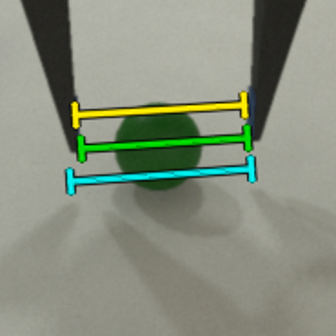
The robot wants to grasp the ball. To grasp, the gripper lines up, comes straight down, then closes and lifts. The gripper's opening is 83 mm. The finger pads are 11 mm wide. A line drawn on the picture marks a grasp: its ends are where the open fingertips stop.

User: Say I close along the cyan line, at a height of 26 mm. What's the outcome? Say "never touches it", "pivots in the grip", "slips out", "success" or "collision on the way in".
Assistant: never touches it
